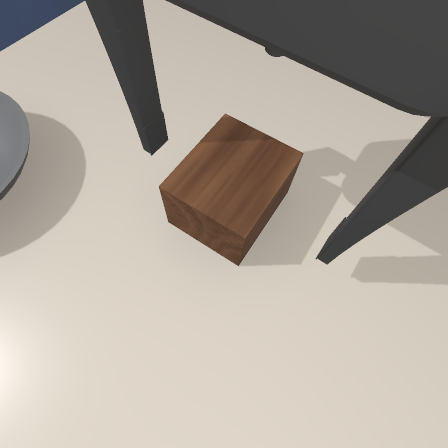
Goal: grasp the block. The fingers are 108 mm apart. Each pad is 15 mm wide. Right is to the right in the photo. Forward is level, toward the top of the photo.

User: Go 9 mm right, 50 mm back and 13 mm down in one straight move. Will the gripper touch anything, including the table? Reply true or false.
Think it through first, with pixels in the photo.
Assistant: Path of the gripper's tip: [235, 194] to [252, 289]
Height above the table: 33 mm to 20 mm
After 31 mm, a finger hits the block at [172, 172].
Answer: true
